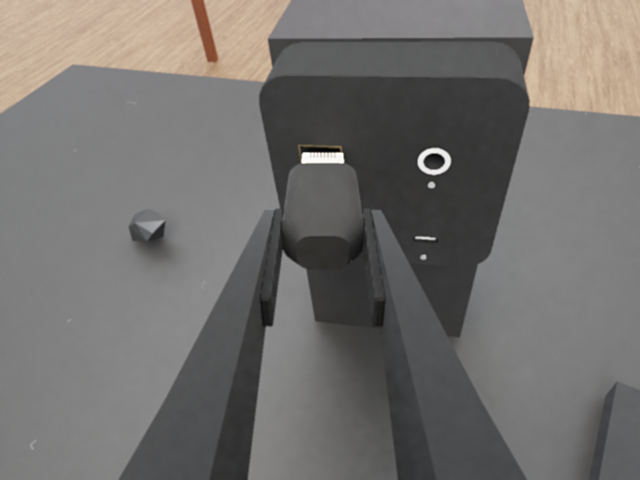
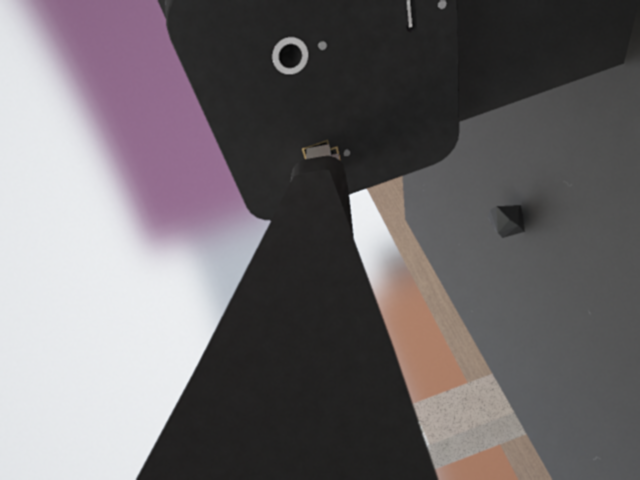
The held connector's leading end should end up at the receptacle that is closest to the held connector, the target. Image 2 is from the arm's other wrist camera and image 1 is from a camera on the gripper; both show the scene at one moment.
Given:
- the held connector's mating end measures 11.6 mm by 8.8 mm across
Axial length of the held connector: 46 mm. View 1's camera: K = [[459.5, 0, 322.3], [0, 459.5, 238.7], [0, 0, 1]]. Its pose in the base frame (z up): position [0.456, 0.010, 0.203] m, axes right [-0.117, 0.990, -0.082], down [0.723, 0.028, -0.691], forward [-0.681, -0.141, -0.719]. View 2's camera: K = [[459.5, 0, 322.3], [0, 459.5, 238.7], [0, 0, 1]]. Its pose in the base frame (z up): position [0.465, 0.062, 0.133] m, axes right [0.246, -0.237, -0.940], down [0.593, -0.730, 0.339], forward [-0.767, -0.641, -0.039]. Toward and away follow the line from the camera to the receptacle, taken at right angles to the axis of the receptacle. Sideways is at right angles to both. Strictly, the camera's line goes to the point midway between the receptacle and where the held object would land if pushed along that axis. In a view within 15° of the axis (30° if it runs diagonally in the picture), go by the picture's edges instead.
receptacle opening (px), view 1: [320, 156]
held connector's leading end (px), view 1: [322, 163]
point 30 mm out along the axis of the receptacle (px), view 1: [299, 226]
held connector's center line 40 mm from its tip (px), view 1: [322, 237]
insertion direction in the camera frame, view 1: [0.18, -0.72, 0.67]
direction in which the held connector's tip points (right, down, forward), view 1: [0.00, -0.55, 0.83]
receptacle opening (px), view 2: [319, 162]
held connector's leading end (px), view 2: [321, 164]
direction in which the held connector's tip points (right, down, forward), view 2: [0.00, -0.55, 0.83]
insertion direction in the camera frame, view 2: [-0.26, -0.64, 0.72]
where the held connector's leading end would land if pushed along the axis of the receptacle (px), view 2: [318, 158]
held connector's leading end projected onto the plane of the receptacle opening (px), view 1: [324, 156]
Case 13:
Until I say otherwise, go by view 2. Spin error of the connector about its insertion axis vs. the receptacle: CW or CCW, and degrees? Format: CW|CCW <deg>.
CW 3.6
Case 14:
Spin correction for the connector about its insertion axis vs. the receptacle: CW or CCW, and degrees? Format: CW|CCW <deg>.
CCW 3.6
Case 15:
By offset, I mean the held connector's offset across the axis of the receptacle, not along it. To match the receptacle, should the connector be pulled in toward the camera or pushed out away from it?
Pushed out
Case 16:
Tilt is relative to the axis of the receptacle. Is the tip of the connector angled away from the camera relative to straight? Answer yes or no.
yes
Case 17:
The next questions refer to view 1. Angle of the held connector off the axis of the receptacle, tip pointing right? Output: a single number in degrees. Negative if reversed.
-6.7
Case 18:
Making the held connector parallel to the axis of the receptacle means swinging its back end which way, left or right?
left
